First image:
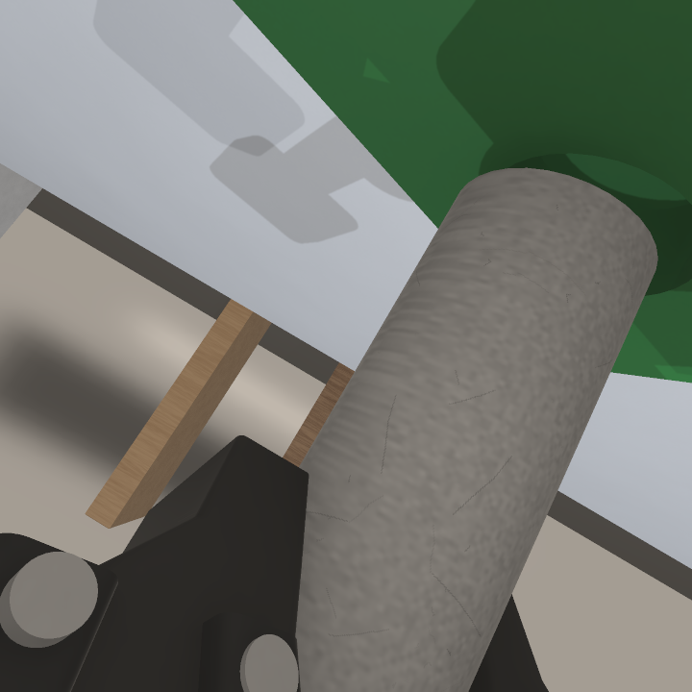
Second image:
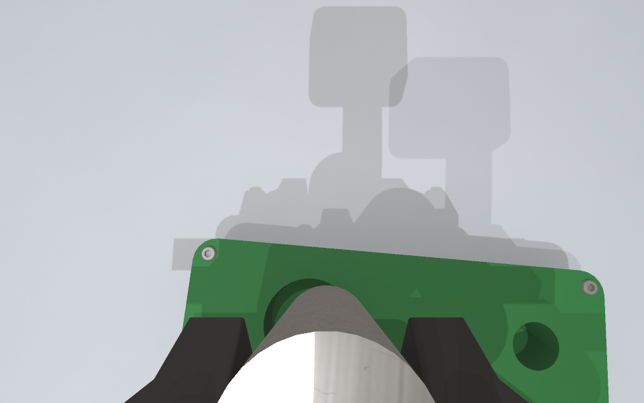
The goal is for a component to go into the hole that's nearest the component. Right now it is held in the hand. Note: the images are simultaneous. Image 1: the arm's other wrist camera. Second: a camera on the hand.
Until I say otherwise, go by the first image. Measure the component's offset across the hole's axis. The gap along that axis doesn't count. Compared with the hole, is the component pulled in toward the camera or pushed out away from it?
Pulled in
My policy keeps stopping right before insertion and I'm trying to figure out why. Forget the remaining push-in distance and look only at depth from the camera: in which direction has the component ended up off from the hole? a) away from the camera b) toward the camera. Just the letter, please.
b
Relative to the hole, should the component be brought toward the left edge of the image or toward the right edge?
It should be brought toward the right edge.
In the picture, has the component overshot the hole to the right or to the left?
It has overshot to the left.
